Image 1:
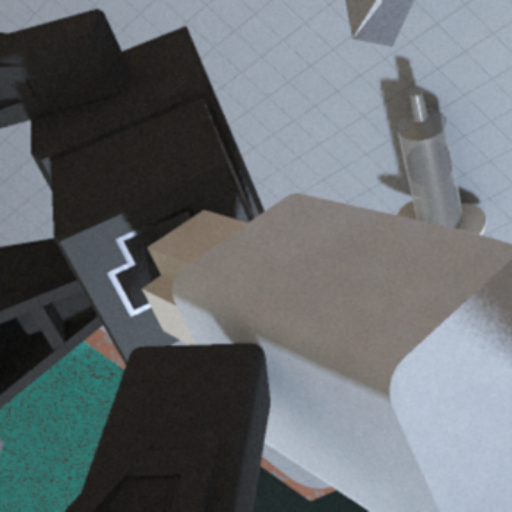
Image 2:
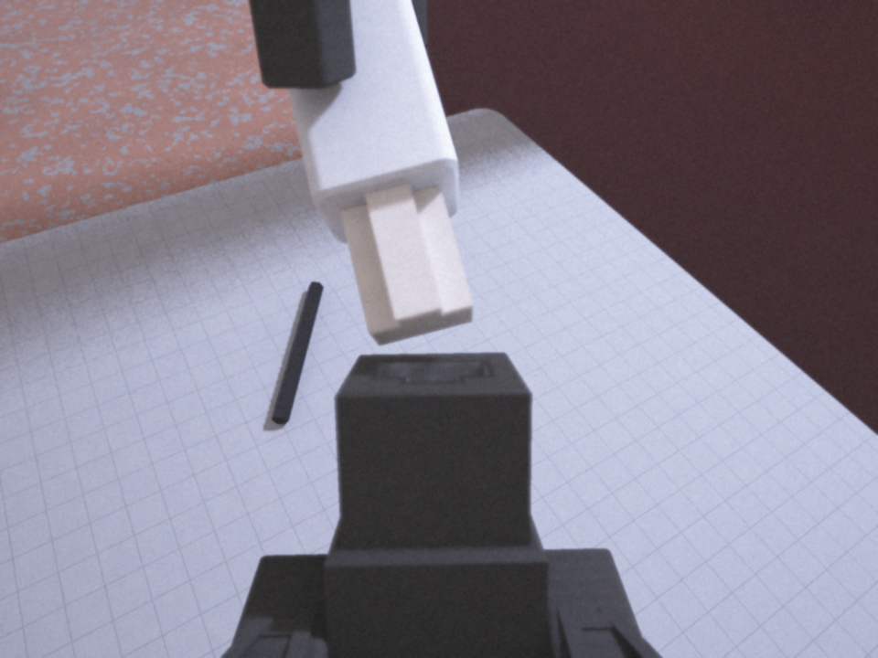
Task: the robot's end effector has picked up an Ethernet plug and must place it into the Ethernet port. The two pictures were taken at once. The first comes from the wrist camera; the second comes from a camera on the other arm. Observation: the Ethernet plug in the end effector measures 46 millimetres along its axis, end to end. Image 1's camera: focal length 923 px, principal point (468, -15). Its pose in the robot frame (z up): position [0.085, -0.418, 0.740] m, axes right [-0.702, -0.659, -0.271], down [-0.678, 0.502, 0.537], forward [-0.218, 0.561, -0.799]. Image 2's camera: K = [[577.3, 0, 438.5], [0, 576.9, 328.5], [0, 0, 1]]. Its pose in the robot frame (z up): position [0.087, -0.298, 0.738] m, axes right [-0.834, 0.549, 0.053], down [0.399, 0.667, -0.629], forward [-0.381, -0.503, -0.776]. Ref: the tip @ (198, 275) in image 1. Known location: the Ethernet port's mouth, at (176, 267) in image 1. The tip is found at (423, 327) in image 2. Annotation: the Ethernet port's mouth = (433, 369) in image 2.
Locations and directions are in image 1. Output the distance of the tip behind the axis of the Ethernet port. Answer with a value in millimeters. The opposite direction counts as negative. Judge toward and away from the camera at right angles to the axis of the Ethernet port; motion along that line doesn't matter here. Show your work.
Image 1: tip at (198, 275), Ethernet port at (176, 267)
Image 2: tip at (423, 327), Ethernet port at (433, 369)
Let g be the gap along the axis, d the offset away from image 1's camera, and s the offset to the right in image 1
s ≈ 1.9 mm
In image 1 it looks 1.5 mm out along the axis: 0.59 g + 0.81 d - 0.01 s = 1.5
In image 2 it looks 4.6 mm out along the axis: 0.97 g - 0.04 d + 0.23 s = 4.6
Solving: g = 4.2 mm, d = -1.2 mm
Answer: -1.2
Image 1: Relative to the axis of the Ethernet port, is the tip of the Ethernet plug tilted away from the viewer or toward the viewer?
away
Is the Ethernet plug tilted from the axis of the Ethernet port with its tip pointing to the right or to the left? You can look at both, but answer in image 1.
left
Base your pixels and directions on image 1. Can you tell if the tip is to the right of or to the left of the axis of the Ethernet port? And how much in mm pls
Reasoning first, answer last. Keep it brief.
Tip at (198, 275), Ethernet port at (176, 267)
Gap along the axis ≈ 4.3 mm
Pushed straight in, it lands at (192, 252)
Its miss has a component of 19.4 px to the right
Scale that way ≈ 10.01 px/mm
Offset = 19.4 / 10.01 = 1.9 mm
Answer: right, 1.9 mm
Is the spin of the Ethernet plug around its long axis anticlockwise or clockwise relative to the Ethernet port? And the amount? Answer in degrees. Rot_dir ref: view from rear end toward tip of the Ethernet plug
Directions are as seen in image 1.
clockwise, 1°
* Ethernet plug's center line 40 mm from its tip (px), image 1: (446, 380)
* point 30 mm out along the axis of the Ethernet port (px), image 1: (229, 489)
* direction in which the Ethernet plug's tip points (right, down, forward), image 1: [-0.65, 0.05, 0.75]
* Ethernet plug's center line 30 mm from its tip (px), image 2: (365, 101)
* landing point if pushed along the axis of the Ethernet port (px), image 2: (424, 365)
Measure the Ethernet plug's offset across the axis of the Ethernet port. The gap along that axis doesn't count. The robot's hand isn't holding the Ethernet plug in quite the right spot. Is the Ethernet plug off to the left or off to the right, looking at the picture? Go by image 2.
It's off to the left.
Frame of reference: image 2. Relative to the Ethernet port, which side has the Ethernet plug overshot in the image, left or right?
Left
